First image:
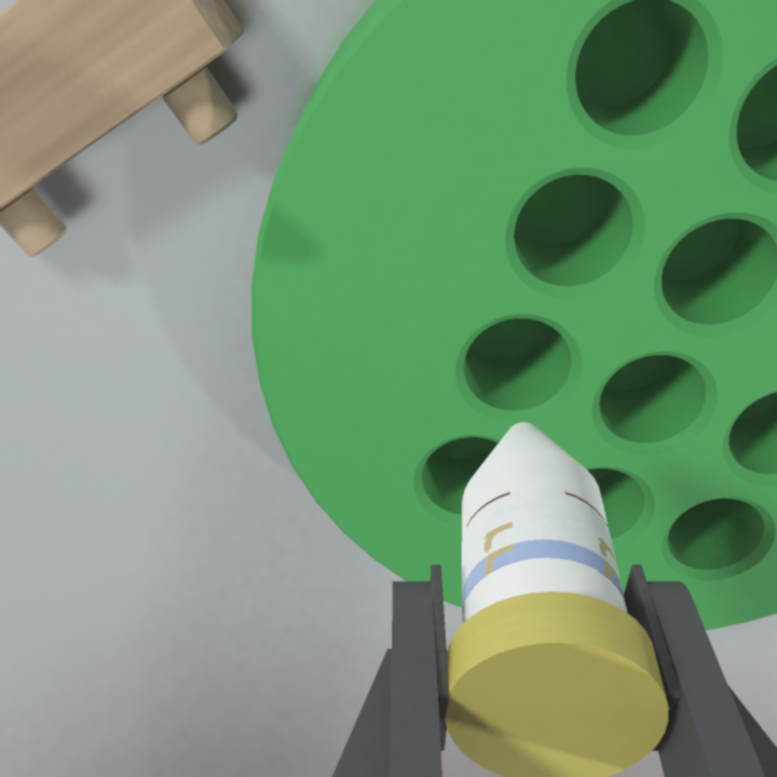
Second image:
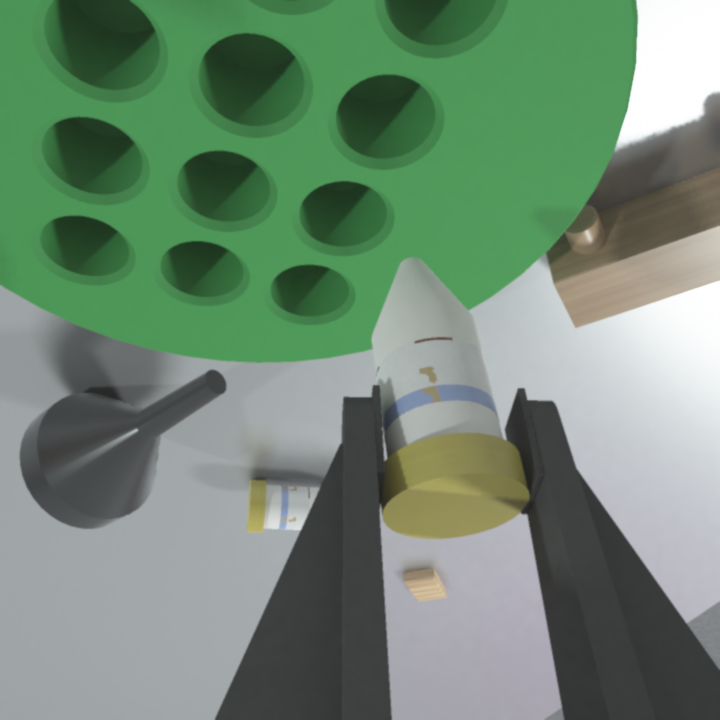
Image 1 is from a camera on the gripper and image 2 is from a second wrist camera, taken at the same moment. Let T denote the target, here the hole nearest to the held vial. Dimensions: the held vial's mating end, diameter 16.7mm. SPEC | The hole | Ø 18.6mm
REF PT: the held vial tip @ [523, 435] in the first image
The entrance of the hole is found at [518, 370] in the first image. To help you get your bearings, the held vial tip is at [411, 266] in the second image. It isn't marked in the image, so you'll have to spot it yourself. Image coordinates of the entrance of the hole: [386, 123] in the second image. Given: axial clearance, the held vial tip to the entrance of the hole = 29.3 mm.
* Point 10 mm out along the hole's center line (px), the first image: [525, 401]
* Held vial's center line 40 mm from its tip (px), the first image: [549, 674]
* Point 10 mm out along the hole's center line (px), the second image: [389, 158]
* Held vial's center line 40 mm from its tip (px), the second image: [449, 476]
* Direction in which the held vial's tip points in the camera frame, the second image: [-0.09, -0.80, 0.59]
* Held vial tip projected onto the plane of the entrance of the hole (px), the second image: [399, 154]
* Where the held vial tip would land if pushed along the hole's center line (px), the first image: [502, 334]
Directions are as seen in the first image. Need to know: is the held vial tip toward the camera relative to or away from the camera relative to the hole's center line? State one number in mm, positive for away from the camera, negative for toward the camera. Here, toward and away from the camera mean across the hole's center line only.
-8
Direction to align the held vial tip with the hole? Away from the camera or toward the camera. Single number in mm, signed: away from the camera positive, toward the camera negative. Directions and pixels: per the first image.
8
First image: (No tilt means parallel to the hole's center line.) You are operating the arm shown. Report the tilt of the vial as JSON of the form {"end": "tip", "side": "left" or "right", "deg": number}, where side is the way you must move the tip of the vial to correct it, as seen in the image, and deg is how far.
{"end": "tip", "side": "left", "deg": 3}
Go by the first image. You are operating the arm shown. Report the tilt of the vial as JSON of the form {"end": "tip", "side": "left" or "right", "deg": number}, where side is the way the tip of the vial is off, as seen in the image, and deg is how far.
{"end": "tip", "side": "right", "deg": 3}
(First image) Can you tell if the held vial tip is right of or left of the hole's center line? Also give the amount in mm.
Left, 1 mm
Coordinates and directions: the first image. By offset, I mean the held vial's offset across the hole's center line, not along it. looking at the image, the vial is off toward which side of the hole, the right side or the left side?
the left side
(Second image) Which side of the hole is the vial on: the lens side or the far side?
the far side
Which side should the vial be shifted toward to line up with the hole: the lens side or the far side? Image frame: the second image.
the lens side
